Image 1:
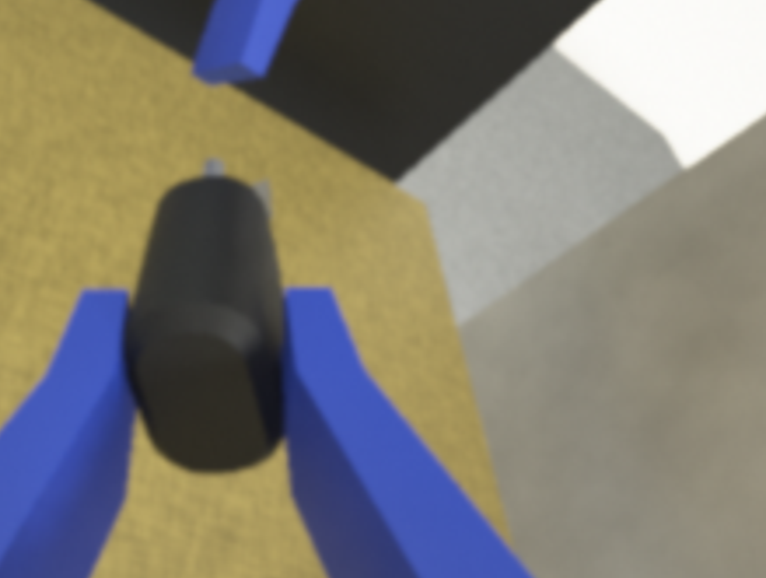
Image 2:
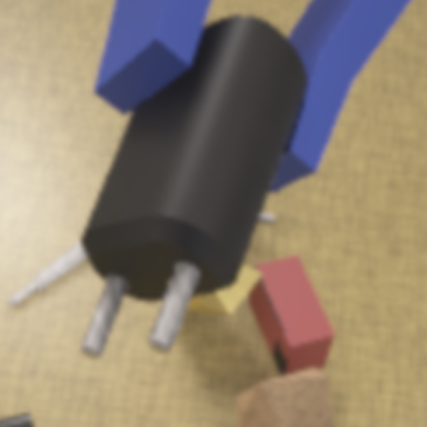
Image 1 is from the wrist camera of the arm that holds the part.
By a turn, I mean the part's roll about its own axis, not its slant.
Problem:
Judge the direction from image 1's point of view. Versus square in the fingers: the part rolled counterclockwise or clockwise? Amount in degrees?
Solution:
counterclockwise, 12.6°
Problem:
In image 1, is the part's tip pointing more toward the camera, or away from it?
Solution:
away
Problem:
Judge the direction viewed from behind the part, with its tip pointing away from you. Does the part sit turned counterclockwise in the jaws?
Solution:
yes
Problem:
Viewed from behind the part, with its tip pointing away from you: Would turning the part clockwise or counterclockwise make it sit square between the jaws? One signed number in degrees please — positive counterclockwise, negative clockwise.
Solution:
-12.6
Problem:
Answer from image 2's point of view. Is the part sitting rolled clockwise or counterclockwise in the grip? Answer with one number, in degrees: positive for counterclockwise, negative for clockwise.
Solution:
-12.6
